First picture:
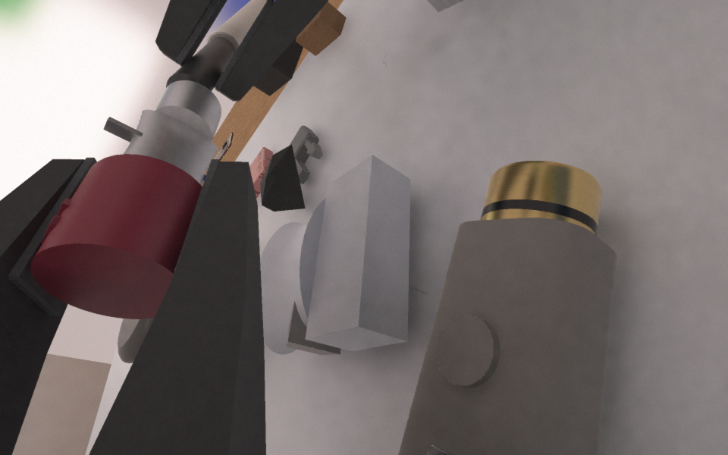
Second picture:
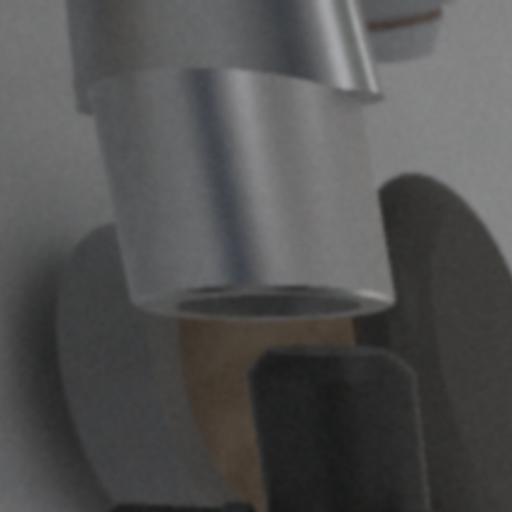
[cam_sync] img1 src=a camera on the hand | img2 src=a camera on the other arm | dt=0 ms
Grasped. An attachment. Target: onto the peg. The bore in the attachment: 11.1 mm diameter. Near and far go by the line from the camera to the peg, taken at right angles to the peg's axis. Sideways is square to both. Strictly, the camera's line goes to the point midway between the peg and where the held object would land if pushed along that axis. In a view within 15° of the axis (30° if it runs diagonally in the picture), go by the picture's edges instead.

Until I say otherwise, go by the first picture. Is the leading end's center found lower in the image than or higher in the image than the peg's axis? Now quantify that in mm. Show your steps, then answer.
Leading end at (193, 105), peg at (183, 93)
Gap along the axis ≈ 2.6 mm
Pushed straight on, it lands at (195, 102)
Its miss has a component of 9.3 px down in the image
Scale that way ≈ 3.66 px/mm
Offset = 9.3 / 3.66 = 2.5 mm
So: lower, 2.5 mm
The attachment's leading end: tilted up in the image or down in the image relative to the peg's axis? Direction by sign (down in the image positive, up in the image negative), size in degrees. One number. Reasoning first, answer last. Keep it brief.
Leading end at (193, 105)
50 mm back along its center line: (130, 246)
If it were straight, that would be at (111, 207)
The difference has a component of 47.3 px down in the image
At about 4.72 px/mm, that's 47.3 / 4.72 = 10.0 mm
Its rear end leans asin(10.0 / 50) = 12° that way, so its leading end points up in the image
So: -12
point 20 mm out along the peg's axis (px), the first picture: (158, 121)
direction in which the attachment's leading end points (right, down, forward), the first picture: [-0.04, -0.75, 0.65]
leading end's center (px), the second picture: (269, 306)
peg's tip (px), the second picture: (329, 350)
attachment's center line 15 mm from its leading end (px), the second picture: (224, 61)
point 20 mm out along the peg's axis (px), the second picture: (284, 12)
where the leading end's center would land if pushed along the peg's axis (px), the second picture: (275, 346)
